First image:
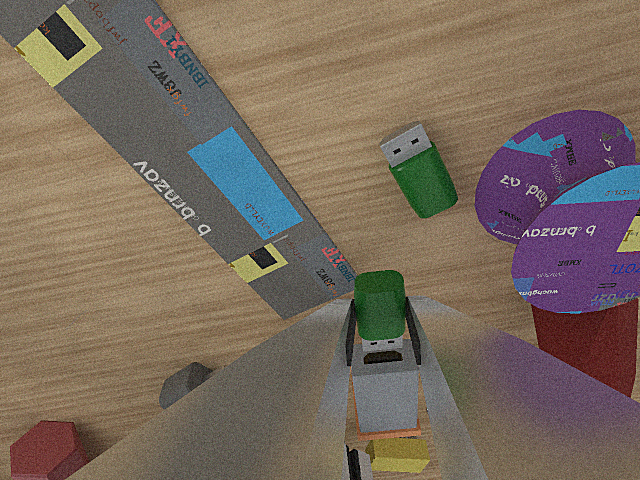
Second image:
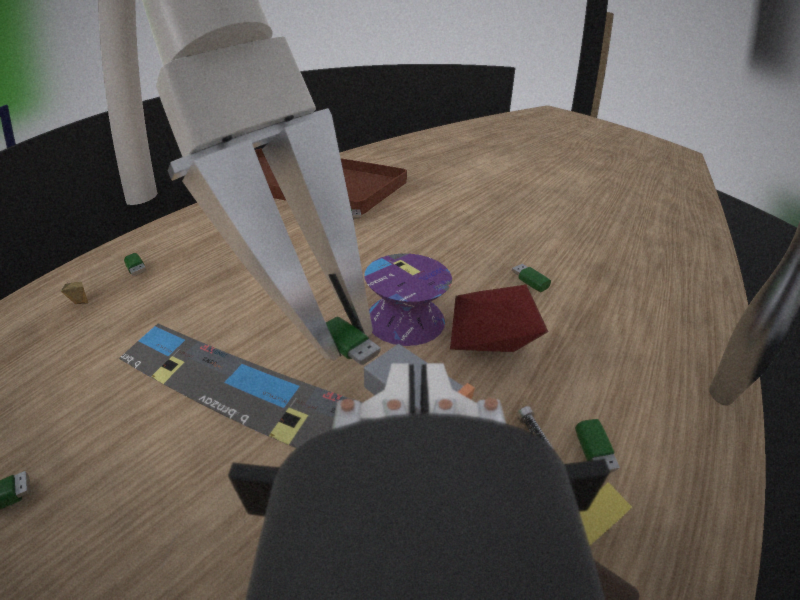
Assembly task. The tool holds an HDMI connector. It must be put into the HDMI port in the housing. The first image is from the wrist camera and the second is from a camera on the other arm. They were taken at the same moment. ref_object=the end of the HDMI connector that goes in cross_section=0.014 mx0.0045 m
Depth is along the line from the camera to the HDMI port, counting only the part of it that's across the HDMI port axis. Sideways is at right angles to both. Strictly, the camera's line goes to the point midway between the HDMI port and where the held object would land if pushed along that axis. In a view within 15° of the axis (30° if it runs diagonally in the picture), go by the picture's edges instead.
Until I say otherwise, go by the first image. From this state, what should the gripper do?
It's lined up and straight, so slide it straight in.
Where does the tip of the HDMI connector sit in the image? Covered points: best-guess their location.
(381, 344)
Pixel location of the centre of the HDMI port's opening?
(382, 357)
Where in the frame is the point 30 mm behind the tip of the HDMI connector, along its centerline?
(379, 286)
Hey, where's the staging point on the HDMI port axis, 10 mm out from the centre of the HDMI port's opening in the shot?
(381, 340)
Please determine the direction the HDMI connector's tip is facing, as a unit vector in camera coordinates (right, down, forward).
[0.12, 0.77, 0.62]
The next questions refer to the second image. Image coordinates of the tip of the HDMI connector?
(370, 357)
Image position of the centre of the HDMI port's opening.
(381, 365)
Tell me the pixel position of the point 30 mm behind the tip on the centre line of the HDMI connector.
(332, 328)
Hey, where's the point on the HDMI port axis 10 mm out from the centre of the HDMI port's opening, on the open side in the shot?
(367, 355)
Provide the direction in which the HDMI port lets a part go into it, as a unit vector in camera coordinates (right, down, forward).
[0.74, 0.43, -0.52]
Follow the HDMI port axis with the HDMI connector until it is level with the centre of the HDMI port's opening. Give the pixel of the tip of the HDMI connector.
(381, 365)
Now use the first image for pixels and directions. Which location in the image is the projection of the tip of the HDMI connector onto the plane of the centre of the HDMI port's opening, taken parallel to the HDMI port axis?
(382, 357)
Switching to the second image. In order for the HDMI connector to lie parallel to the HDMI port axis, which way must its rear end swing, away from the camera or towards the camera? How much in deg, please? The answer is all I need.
0.0°
